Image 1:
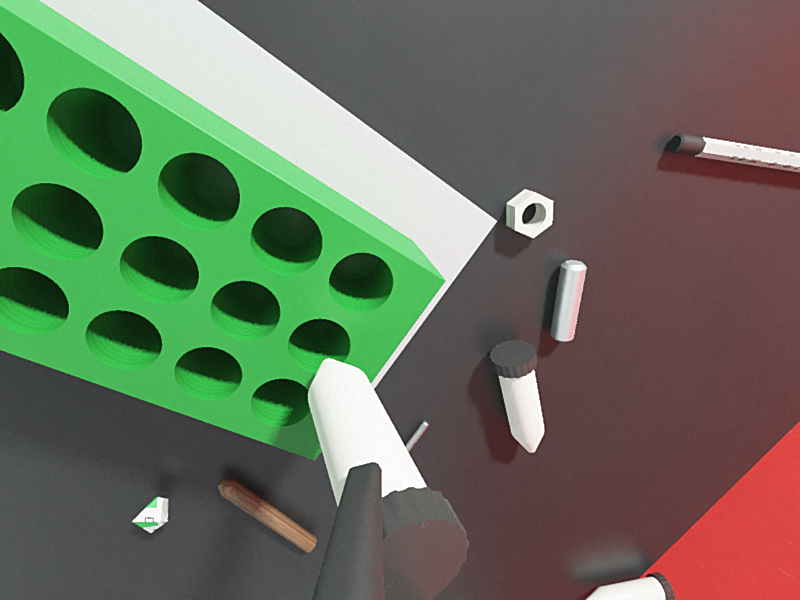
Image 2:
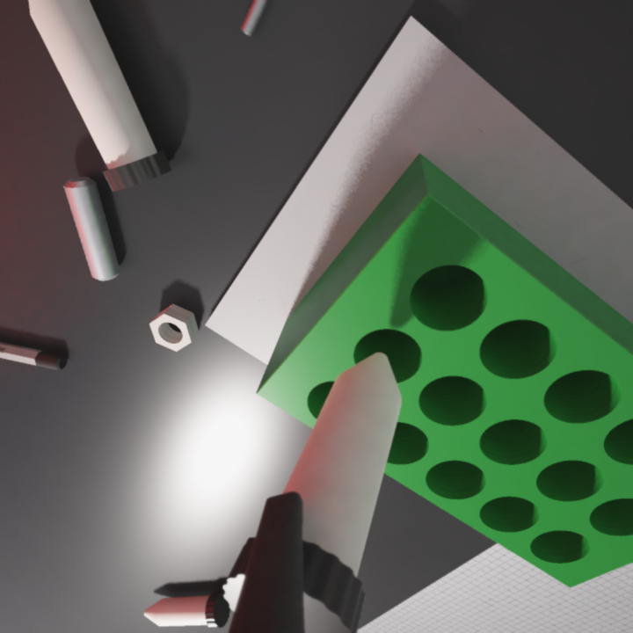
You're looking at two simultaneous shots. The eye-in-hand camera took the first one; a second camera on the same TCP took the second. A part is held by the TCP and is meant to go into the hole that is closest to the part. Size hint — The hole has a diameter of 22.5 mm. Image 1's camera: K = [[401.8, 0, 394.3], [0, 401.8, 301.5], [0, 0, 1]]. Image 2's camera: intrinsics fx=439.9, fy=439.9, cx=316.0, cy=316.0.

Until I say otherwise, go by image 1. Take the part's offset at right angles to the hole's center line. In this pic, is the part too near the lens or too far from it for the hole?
Too far
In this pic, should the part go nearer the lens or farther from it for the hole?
Nearer
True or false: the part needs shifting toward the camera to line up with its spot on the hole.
True
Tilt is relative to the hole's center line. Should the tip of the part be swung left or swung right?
It should be swung right.
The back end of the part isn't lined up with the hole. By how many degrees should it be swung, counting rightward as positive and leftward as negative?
-10.0°
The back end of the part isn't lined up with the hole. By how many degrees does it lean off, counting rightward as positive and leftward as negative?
+10.0°
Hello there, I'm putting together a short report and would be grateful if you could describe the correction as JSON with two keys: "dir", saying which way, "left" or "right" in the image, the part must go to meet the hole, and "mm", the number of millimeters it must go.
{"dir": "left", "mm": 3}
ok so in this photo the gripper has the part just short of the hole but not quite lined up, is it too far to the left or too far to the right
too far to the right
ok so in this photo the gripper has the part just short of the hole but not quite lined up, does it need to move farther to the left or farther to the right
farther to the left
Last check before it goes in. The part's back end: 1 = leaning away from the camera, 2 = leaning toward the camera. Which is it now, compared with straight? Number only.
2
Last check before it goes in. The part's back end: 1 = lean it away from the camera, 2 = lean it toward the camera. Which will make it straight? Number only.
1
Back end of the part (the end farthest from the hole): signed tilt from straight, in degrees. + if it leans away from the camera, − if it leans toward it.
-1.7°
